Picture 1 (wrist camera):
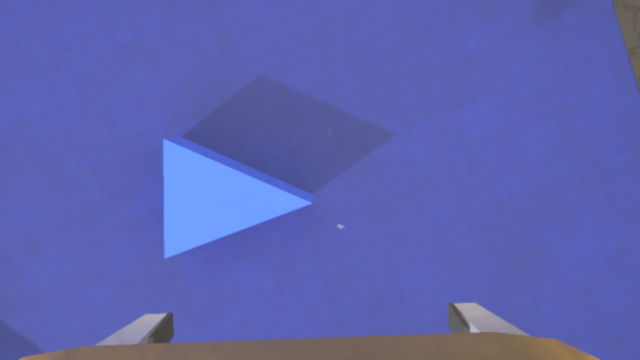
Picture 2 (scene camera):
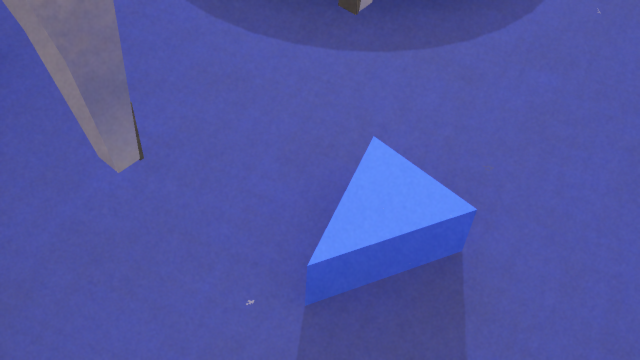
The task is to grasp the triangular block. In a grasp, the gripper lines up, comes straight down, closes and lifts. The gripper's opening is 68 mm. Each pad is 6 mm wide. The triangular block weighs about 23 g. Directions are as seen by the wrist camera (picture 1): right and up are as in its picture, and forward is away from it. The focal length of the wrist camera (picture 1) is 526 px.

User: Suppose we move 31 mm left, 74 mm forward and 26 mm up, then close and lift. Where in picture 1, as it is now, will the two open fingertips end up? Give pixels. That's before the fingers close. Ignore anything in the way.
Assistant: (146, 203) and (321, 197)

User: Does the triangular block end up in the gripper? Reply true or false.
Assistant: true

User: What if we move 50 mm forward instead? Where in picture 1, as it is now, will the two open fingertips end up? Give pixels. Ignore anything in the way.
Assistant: (214, 284) and (412, 277)

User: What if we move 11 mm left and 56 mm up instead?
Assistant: (130, 97) and (404, 86)

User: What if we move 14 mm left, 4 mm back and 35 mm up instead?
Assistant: (111, 184) and (394, 174)

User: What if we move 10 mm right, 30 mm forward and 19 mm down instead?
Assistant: (233, 359) and (456, 351)
